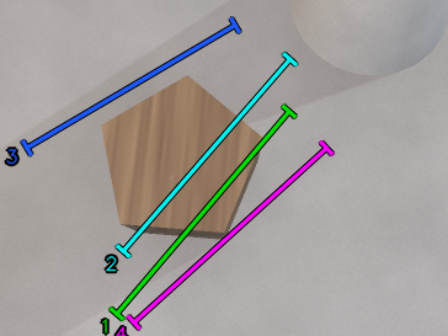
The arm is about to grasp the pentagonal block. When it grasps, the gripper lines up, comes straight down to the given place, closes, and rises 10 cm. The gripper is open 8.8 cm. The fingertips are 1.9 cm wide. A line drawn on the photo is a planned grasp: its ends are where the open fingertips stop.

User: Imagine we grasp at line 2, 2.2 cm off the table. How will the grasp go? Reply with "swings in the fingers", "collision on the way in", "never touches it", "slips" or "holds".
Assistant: holds
